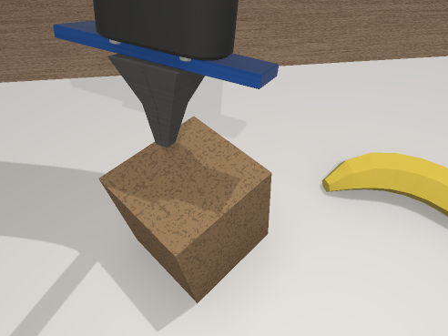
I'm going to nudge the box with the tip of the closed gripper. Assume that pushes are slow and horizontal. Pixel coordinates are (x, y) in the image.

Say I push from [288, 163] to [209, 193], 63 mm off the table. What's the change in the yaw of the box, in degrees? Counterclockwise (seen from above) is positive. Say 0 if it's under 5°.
-9
